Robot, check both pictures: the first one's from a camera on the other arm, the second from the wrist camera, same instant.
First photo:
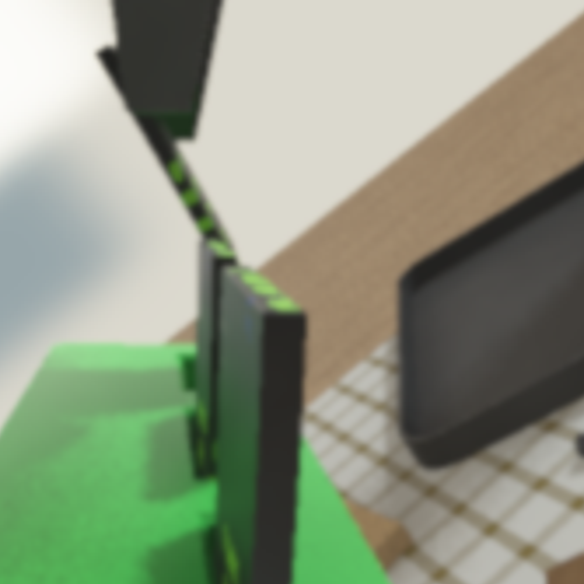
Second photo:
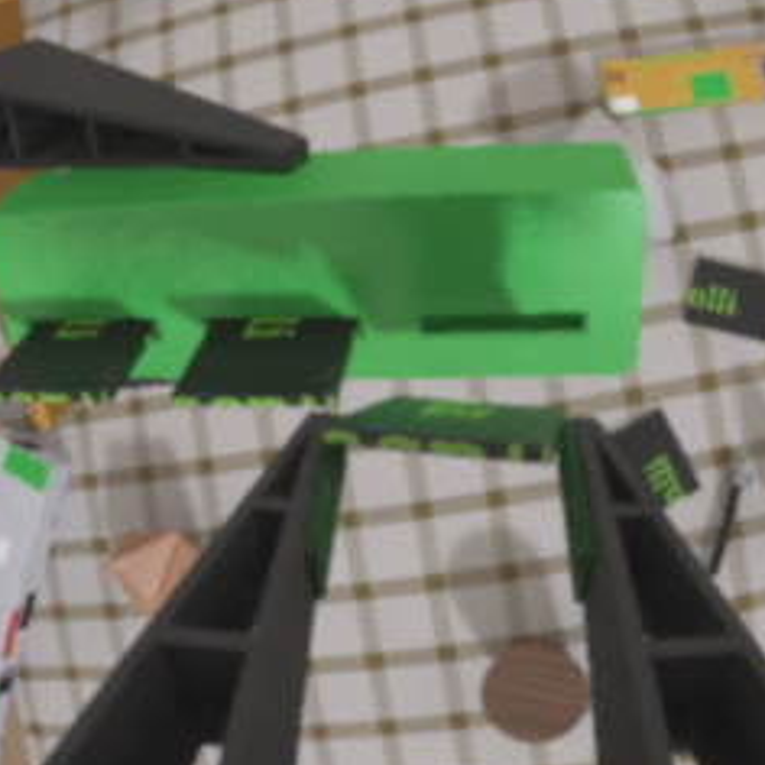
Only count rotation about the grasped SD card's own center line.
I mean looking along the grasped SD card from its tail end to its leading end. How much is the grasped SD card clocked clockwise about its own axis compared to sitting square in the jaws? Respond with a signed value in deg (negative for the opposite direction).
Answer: 3
